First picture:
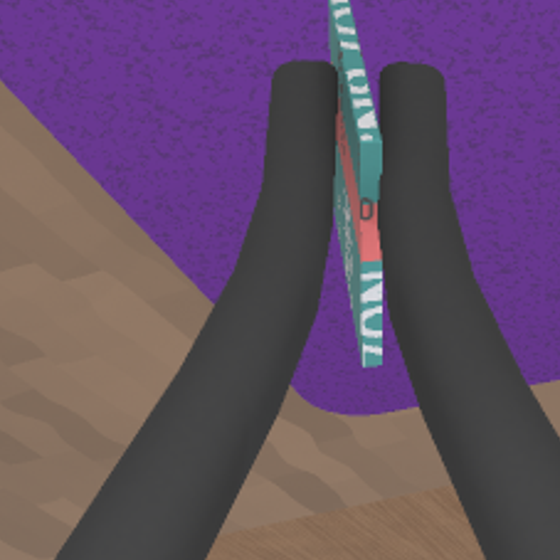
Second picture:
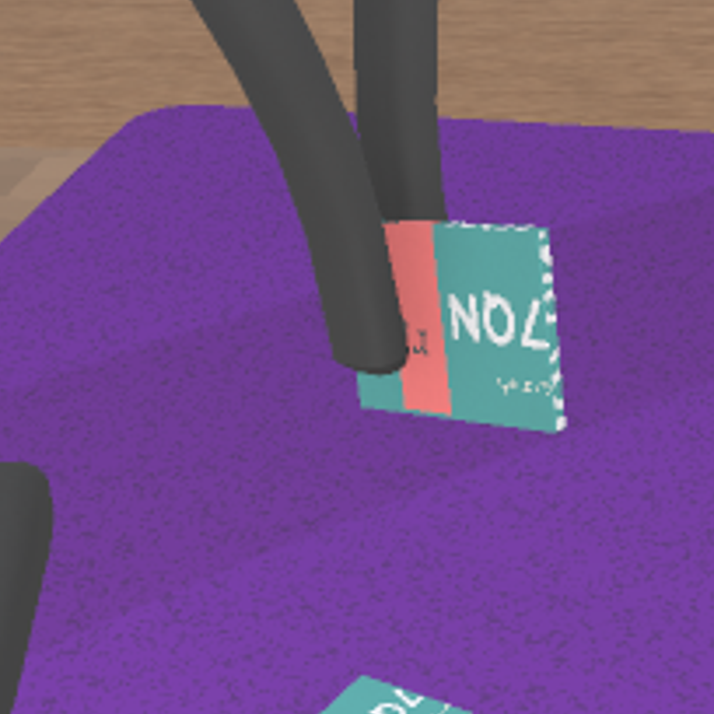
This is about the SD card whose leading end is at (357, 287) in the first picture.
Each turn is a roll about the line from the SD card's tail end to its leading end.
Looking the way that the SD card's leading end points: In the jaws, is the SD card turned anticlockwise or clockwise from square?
anticlockwise
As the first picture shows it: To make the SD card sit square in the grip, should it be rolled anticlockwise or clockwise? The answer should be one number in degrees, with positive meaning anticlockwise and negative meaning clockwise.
-9
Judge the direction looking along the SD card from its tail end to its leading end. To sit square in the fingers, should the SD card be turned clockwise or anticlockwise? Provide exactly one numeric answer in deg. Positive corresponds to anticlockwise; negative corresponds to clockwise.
-9
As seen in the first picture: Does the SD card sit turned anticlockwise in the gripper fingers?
yes
